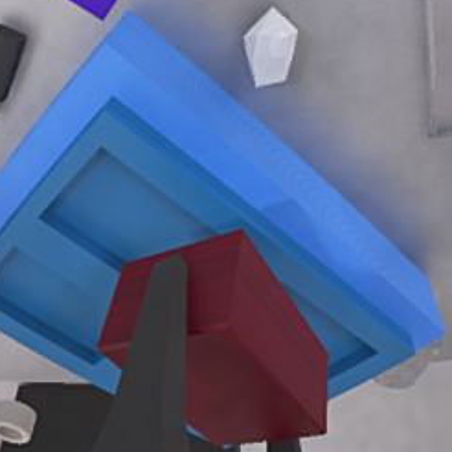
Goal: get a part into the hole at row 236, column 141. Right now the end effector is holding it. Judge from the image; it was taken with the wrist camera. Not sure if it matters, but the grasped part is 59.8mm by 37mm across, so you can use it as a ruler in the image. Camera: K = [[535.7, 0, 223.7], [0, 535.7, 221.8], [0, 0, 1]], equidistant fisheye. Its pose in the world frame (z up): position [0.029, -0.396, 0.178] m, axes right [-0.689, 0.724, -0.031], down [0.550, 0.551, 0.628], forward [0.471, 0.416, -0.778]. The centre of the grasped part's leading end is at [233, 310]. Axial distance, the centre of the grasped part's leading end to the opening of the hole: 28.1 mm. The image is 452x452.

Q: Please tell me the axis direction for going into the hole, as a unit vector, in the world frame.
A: [0.00, 0.00, -1.00]
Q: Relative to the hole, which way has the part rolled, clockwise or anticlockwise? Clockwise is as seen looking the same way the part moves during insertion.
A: clockwise
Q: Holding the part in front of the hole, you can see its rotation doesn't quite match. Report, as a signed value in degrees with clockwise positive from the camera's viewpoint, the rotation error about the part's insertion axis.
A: +18 degrees
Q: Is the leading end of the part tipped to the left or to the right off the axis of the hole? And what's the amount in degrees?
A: right, 5°
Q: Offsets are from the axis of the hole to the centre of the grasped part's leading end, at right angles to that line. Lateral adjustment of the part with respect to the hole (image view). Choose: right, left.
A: Left
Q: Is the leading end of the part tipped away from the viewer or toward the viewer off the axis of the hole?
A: toward
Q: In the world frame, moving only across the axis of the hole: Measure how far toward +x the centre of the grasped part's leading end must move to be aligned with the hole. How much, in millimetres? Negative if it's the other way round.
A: 19
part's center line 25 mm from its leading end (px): [222, 384]
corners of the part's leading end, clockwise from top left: [129, 262], [241, 229], [324, 350], [228, 367]
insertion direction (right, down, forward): [0.03, -0.63, 0.78]
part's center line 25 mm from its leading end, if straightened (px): [232, 380]
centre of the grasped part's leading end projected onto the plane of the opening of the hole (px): [235, 246]
